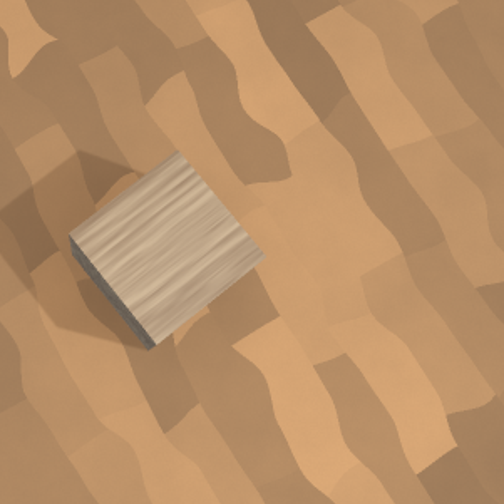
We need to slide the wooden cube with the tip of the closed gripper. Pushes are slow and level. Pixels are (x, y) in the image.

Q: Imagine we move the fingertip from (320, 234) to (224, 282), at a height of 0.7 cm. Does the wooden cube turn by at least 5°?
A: Yes.
